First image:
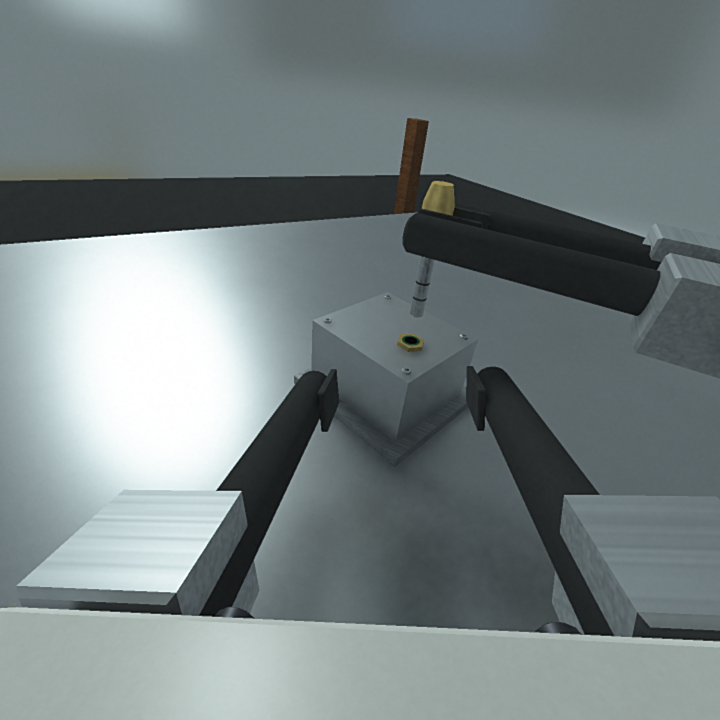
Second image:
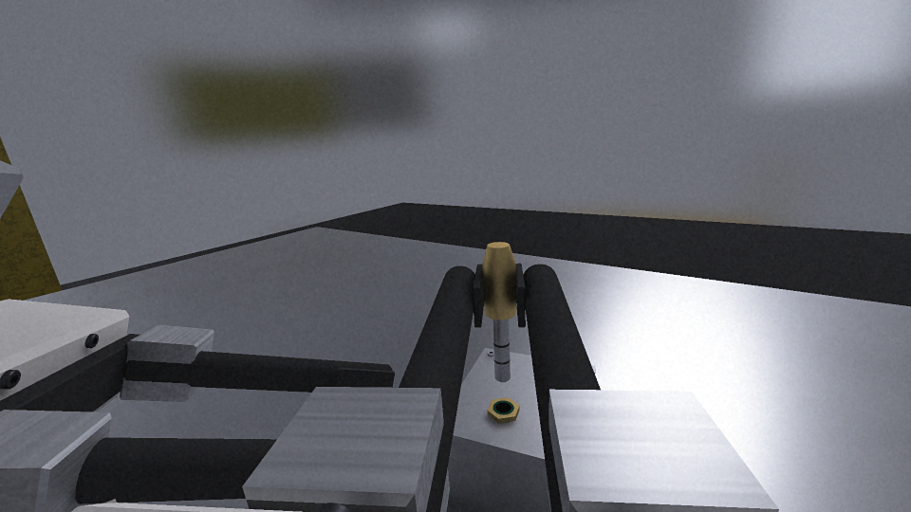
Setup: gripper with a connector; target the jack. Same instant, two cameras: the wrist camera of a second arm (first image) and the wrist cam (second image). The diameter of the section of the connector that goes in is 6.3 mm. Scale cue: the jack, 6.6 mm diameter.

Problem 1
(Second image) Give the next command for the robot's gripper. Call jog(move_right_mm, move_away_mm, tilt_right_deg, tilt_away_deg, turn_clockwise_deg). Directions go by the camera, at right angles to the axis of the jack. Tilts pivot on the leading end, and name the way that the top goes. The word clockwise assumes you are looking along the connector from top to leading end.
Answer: jog(-0.1, 0.0, 0, 0, 0)

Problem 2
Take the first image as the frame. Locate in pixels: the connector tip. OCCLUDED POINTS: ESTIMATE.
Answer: (416, 315)

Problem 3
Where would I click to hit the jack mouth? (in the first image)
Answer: (411, 340)

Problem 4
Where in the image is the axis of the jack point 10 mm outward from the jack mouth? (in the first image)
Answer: (414, 322)

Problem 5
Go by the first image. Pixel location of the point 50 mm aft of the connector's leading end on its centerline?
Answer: (438, 203)

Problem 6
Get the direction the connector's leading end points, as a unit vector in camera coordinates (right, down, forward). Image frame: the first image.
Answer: [-0.10, 0.81, 0.58]

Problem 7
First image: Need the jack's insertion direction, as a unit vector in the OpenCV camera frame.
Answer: [-0.10, 0.81, 0.58]

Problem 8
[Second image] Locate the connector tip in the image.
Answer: (502, 379)

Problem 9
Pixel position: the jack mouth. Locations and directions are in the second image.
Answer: (503, 407)

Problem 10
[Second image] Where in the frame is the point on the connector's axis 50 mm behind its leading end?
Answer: (498, 263)

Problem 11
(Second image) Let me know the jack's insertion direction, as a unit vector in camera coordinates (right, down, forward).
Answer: [0.06, 0.95, 0.30]

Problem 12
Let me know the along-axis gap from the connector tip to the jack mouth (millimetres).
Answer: 13.9 mm

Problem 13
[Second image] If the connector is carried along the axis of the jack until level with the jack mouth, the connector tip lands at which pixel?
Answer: (503, 407)

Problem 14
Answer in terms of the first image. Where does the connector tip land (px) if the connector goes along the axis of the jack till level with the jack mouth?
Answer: (411, 340)
